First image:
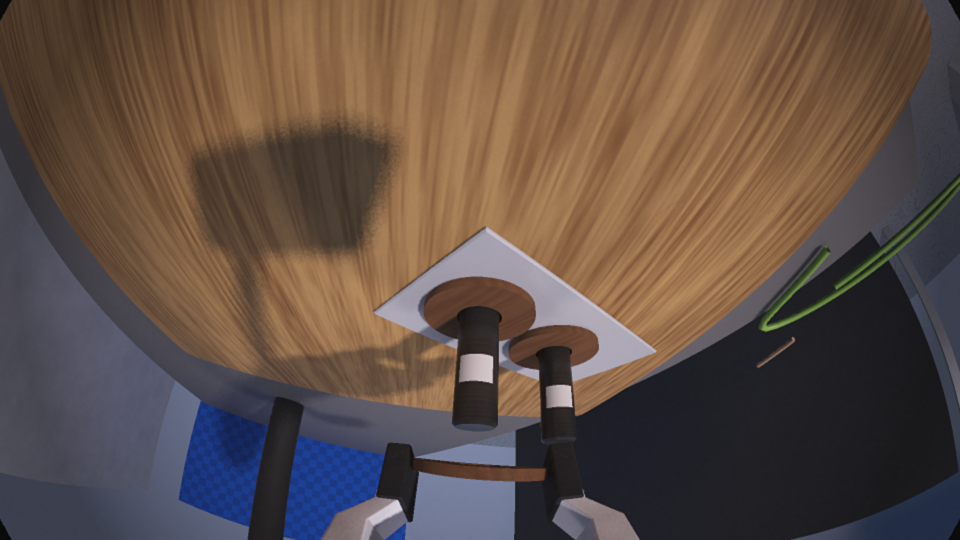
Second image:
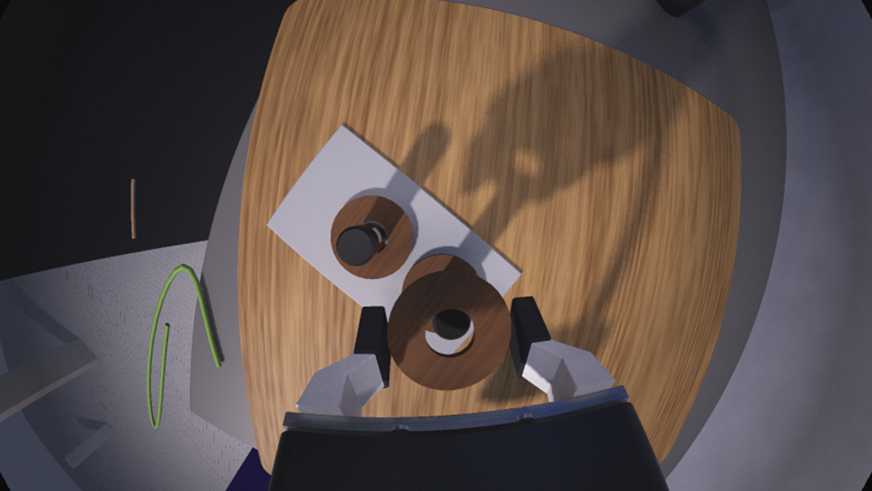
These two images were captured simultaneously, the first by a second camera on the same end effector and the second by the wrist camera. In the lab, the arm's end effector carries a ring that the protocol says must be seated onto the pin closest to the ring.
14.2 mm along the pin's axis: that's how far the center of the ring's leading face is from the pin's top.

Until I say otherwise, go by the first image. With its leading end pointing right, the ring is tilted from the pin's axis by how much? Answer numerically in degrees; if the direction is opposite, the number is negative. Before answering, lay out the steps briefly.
Leading end at (480, 464)
10 mm back along its center line: (478, 490)
If it were straight, that would be at (479, 490)
The difference has a component of 1.1 px left
At about 2.74 px/mm, that's 1.1 / 2.74 = 0.4 mm
Its tail end leans asin(0.4 / 10) = 2° that way, so its leading end points right
So: +2
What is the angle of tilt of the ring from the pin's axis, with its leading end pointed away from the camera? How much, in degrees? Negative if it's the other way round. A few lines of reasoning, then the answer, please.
If it were straight, the ring would be seen about 85° from end-on
It's seen about 91° from end-on
Its tail end leans 91 - 85 = 6° farther from the camera, so its leading end points closer to the camera
So: -6
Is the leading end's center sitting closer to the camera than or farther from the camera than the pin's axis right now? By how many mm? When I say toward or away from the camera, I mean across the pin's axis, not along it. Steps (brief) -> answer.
The first image: leading end at (480, 464), pin at (474, 427)
The second image: leading end at (449, 331), pin at (452, 323)
Let g be the gap along the axis, d the offset away from the first image's camera, and s the offset to the right in the first image
s ≈ 2.7 mm
In the first image it looks 14.3 mm out along the axis: 0.98 g + 0.19 d = 14.3
In the second image it looks 2.5 mm out along the axis: 0.37 g - 0.89 d - 0.25 s = 2.5
Solving: g = 14.1 mm, d = 2.3 mm
So: 2.3 mm farther
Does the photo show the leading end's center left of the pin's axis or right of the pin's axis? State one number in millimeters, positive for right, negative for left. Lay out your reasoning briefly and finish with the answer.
Leading end at (480, 464), pin at (474, 427)
Gap along the axis ≈ 14.2 mm
Pushed straight on, it lands at (481, 429)
Its miss has a component of 7.2 px right
Scale that way ≈ 2.63 px/mm
Offset = 7.2 / 2.63 = 2.7 mm
So: +2.7
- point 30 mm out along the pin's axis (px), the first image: (471, 505)
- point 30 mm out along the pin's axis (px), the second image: (461, 352)
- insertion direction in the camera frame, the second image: [-0.07, -0.10, 0.99]
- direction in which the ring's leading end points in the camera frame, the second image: [-0.10, 0.00, 0.99]
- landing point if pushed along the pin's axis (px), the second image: (446, 319)
